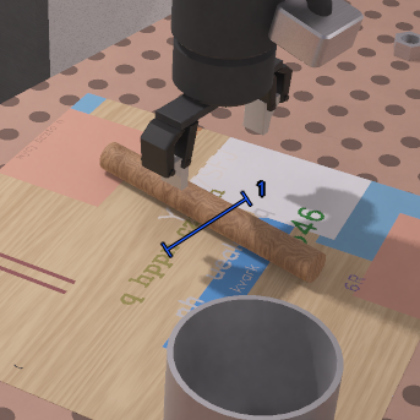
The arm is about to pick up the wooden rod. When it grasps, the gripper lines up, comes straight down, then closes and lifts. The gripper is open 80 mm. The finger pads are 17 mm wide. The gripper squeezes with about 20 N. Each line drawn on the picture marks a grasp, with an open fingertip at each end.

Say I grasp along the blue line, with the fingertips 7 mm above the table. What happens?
It's held firmly, and lifts cleanly.
